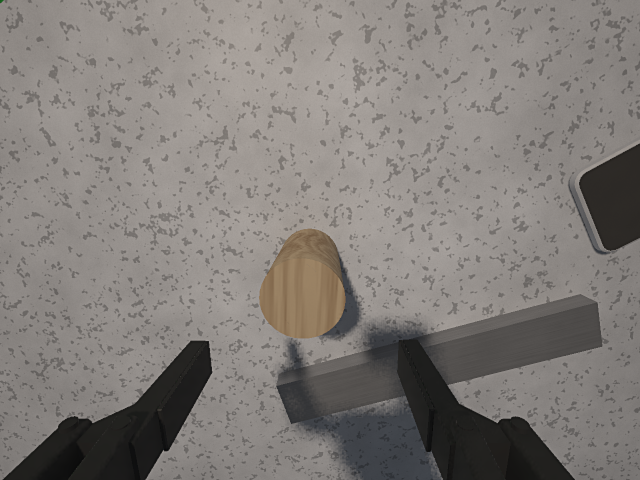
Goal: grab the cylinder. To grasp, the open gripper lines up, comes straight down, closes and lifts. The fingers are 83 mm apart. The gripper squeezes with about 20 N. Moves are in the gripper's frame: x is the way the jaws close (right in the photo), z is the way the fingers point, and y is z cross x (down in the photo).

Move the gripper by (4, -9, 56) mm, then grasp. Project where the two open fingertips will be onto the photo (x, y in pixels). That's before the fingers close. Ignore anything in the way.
(249, 289) and (382, 288)

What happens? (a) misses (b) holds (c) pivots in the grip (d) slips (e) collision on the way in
b

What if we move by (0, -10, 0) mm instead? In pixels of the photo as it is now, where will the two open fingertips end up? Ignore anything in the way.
(208, 336) and (398, 335)

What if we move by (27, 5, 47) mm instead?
(285, 316) and (423, 315)

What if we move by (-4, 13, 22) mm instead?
(221, 353) and (378, 352)

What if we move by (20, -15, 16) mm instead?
(261, 308) and (432, 307)

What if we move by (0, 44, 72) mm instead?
(254, 350) and (370, 349)

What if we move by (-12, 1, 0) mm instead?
(185, 358) and (371, 357)

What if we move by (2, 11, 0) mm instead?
(217, 378) and (400, 378)
